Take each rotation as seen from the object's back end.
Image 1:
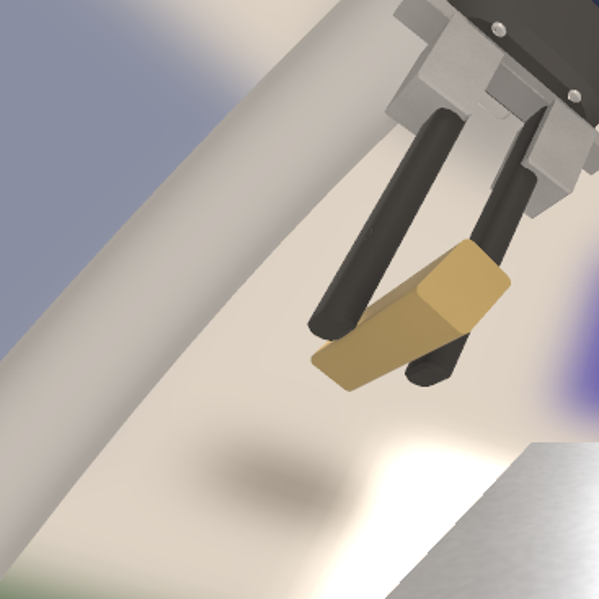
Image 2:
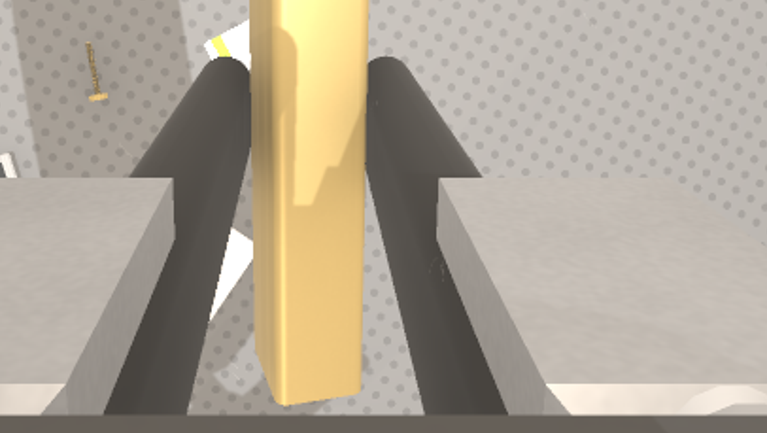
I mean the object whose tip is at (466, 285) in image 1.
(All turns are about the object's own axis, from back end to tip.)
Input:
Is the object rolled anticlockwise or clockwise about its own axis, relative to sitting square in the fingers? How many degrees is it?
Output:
15° anticlockwise
